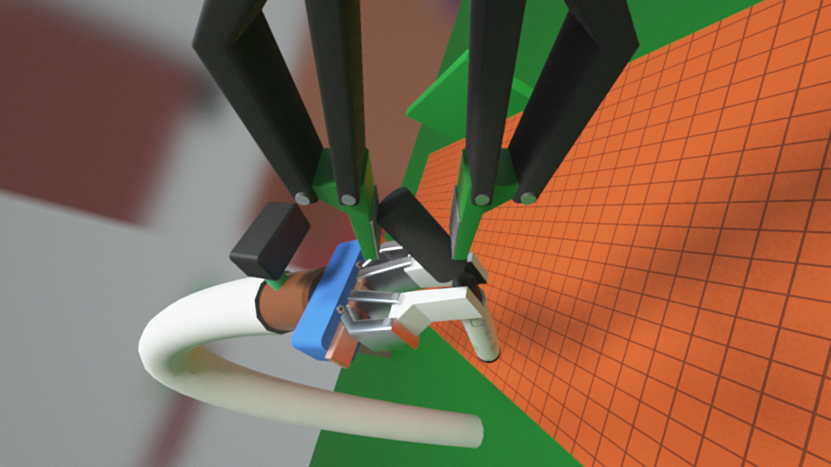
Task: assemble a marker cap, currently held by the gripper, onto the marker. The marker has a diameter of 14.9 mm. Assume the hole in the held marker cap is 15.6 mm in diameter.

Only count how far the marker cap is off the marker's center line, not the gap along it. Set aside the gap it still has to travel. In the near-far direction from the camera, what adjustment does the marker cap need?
Move it farther from the camera.
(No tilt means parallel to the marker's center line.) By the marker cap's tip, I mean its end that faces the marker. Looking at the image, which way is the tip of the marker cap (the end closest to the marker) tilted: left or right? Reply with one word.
right
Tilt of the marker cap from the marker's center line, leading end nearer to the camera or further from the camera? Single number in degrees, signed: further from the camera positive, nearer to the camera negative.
-16
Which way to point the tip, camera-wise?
Away from the camera.
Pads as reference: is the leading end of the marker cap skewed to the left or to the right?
right
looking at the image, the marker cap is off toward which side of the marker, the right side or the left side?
the left side
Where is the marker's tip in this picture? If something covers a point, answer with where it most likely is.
[460, 272]
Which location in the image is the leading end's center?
[450, 266]
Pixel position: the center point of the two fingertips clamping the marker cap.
[415, 241]
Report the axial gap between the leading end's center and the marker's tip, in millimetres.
13
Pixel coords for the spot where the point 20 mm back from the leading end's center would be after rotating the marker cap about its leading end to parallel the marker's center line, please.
[440, 241]
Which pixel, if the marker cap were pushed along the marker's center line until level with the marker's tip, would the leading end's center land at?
[455, 280]
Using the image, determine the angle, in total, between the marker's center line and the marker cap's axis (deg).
24
